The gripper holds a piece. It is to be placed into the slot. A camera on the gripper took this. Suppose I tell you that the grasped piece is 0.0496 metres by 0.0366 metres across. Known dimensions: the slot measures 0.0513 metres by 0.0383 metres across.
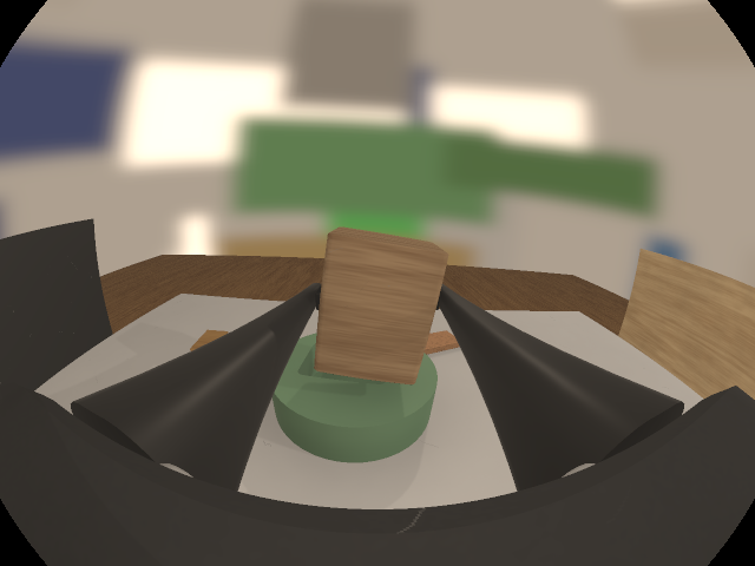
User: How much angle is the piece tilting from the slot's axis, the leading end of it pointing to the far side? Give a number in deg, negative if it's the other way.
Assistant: 1

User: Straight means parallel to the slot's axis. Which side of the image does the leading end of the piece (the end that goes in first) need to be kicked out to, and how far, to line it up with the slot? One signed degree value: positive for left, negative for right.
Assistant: -6°

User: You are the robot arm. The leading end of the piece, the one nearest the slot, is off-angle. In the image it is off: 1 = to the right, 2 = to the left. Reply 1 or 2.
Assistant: 2

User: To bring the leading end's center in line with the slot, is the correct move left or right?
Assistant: left

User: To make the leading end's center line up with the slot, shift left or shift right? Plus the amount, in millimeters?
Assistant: left, 11.7 mm

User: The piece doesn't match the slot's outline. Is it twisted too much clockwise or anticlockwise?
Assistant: anticlockwise

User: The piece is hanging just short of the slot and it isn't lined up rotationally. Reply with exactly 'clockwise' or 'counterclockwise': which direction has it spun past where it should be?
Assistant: counterclockwise

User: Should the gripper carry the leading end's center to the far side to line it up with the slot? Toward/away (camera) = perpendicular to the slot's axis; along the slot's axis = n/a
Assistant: yes

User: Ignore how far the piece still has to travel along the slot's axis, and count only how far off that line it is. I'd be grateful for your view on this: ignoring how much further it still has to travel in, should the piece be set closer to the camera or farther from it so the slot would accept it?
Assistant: farther

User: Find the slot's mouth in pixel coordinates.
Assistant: [345, 362]

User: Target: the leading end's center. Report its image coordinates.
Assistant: [366, 358]

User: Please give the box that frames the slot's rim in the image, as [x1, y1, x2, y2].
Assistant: [296, 342, 388, 384]

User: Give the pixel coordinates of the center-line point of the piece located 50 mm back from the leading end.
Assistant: [382, 267]

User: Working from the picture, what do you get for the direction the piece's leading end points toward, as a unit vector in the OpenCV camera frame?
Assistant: [-0.17, 0.95, 0.28]

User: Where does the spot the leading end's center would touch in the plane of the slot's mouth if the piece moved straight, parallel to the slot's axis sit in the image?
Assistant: [365, 381]
